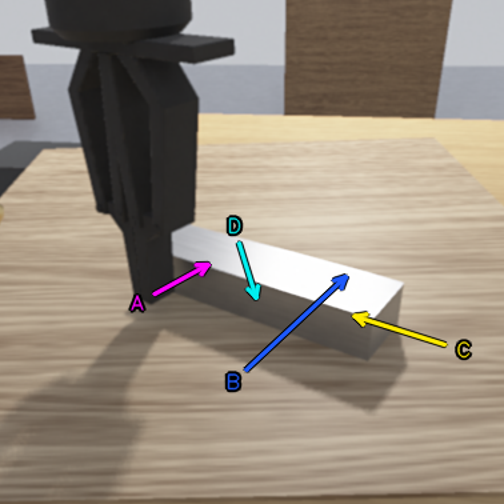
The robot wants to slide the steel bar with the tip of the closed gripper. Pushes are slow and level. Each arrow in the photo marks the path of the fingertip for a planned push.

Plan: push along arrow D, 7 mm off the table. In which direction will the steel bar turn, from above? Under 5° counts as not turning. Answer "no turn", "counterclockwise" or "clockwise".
counterclockwise
